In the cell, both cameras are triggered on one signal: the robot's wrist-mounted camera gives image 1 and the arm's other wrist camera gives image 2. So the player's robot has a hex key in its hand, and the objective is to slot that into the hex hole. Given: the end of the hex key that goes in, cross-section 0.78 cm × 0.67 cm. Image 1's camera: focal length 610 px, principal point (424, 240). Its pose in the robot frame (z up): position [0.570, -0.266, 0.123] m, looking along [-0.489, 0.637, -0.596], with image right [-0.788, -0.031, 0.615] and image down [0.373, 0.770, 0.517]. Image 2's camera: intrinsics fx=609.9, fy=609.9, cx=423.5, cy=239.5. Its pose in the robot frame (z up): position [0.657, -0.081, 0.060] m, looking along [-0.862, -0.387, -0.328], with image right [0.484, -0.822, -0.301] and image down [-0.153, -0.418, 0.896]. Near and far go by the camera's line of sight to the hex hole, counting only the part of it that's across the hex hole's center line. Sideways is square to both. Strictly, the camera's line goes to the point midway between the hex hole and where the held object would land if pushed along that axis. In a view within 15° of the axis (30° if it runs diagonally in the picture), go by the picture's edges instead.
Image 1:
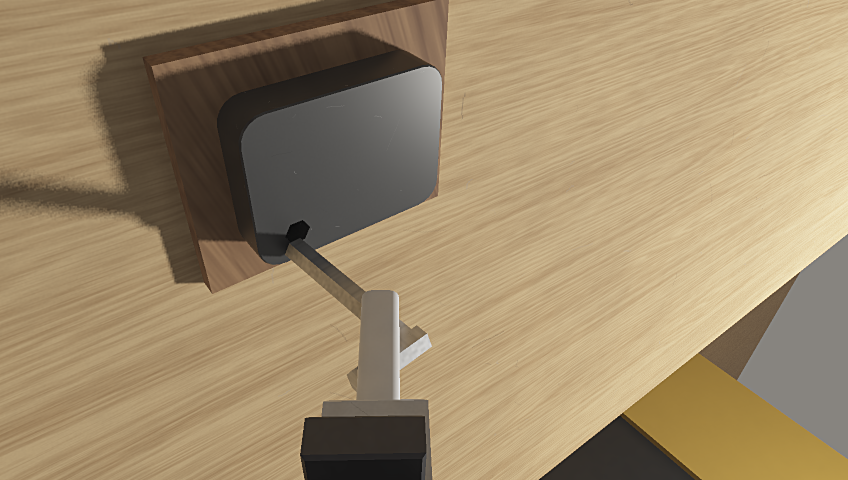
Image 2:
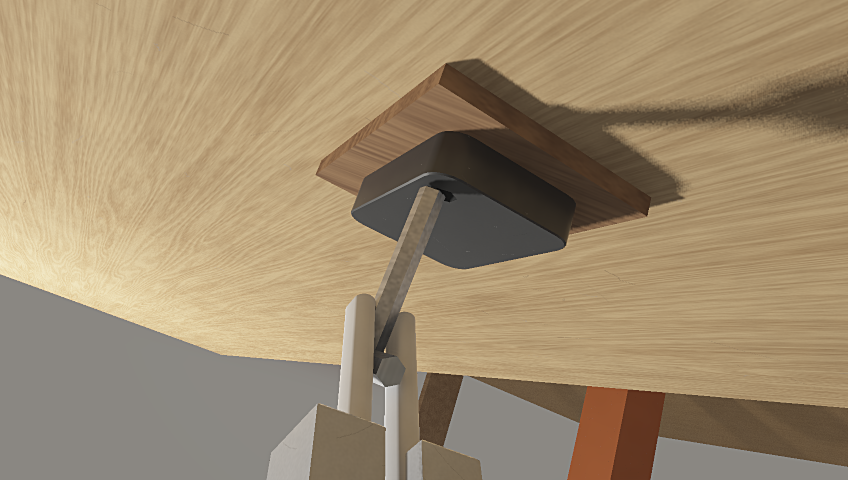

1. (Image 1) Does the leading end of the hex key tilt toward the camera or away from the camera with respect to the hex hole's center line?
toward
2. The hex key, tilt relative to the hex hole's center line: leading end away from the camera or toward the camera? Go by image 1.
toward
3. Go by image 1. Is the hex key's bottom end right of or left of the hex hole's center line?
left
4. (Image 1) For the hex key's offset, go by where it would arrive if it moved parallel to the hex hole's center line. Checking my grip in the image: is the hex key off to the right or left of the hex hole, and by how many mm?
Left, 4.0 mm
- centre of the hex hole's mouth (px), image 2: (443, 195)
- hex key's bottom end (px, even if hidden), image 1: (294, 248)
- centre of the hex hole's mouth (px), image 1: (297, 232)
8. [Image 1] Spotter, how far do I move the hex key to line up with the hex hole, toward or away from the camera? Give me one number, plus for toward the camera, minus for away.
+2.9 mm
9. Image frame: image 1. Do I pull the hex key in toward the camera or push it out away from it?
Pull it in toward the camera, 2.9 mm.
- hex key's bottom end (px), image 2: (433, 190)
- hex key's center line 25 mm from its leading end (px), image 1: (346, 291)
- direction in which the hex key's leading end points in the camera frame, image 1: [-0.70, -0.48, 0.53]
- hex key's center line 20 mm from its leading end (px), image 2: (407, 254)
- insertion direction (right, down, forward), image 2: [0.30, -0.90, 0.33]
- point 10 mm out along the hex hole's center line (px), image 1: (314, 249)
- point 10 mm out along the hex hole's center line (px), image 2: (433, 225)
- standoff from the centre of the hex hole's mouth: 1.4 mm
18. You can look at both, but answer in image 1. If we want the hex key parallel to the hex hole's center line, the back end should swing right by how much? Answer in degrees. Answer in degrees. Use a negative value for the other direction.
-5
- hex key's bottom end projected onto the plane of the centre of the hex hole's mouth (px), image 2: (434, 186)
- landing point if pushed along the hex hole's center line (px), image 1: (292, 245)
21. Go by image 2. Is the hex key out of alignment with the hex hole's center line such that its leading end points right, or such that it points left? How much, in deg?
3° right
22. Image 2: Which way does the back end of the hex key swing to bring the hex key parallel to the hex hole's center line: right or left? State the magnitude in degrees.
3° right
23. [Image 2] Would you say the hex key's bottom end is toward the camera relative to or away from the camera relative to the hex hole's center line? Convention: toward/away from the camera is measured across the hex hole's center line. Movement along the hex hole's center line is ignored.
toward
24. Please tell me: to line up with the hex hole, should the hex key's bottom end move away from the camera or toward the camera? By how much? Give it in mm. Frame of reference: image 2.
3.8 mm away
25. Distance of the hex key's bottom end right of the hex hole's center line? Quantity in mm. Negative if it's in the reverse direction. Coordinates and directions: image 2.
-3.1
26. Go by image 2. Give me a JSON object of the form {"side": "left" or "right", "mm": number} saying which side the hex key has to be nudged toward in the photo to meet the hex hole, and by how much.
{"side": "right", "mm": 3.1}
